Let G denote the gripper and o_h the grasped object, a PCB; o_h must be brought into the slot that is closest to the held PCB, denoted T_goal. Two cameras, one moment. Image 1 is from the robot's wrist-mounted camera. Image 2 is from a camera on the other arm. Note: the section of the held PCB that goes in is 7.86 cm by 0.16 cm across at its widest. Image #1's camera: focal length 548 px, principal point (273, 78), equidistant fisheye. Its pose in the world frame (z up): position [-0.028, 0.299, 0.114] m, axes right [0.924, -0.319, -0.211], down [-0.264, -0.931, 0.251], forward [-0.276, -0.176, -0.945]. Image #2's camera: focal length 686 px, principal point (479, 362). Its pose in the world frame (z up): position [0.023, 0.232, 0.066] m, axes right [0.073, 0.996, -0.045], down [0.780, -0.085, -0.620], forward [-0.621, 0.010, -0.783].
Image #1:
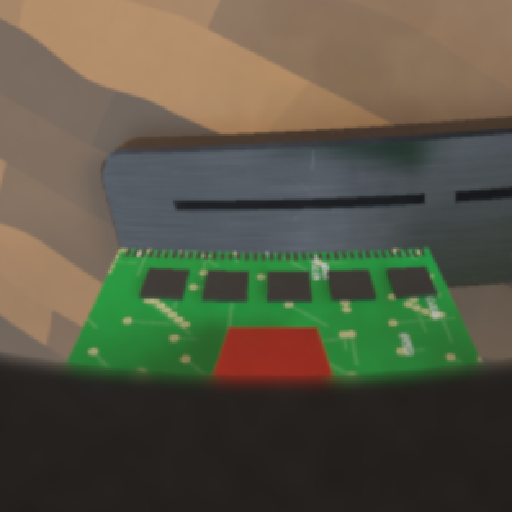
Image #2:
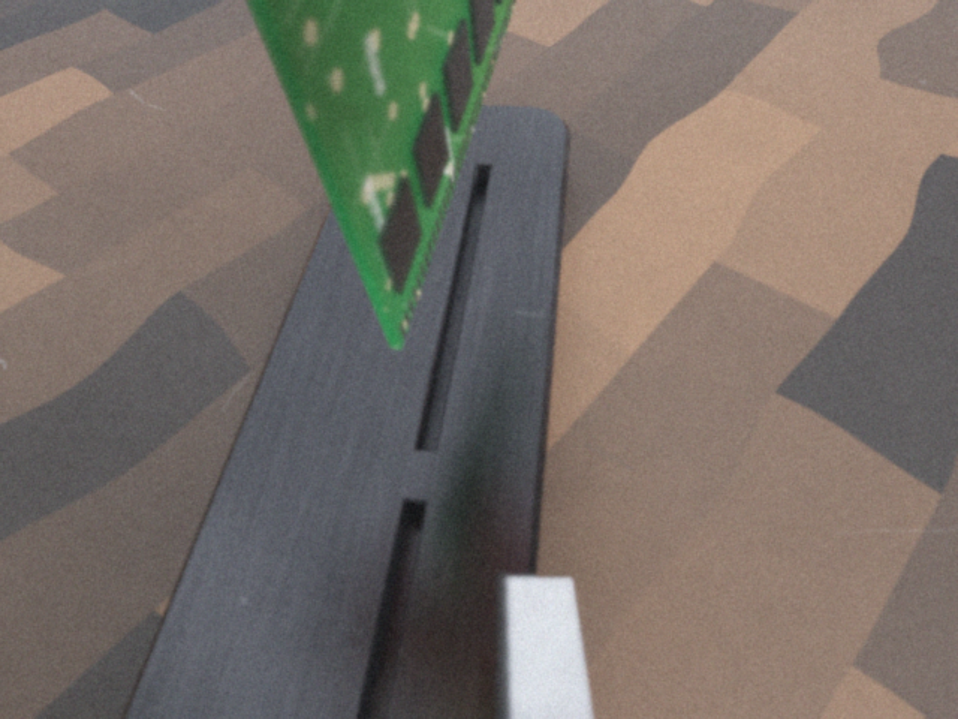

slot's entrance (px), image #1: (293, 204)
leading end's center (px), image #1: (274, 254)
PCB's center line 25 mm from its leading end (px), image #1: (274, 316)
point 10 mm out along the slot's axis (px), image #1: (287, 220)
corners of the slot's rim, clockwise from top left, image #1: (172, 201), (424, 194), (424, 204), (174, 210)
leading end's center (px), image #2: (466, 140)
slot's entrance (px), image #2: (459, 281)
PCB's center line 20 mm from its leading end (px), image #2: (452, 34)
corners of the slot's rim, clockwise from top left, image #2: (476, 162), (490, 163), (435, 450), (415, 448)
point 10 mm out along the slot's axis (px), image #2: (456, 244)
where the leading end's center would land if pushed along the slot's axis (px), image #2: (476, 289)
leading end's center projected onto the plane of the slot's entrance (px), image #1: (297, 194)
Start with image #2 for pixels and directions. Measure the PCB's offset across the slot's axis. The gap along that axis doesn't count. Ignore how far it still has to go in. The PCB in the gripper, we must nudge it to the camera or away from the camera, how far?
Away from the camera, 2.6 mm.
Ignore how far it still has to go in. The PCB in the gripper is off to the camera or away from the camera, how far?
To the camera, 2.6 mm.
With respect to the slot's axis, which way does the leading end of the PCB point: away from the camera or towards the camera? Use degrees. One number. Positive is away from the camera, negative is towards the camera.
12
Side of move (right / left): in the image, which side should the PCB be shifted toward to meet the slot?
Left
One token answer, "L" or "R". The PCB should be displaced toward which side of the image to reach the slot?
L
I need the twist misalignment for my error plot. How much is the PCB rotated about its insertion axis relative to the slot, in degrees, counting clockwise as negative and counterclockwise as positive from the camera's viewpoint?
-7°
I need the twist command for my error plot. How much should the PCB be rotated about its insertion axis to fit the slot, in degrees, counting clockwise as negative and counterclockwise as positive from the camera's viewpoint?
7°
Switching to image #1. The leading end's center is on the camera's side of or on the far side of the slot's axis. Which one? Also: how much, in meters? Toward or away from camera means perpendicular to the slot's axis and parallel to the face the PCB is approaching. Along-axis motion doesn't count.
camera's side, 0.0041 m
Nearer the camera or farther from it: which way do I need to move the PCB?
Farther from it.
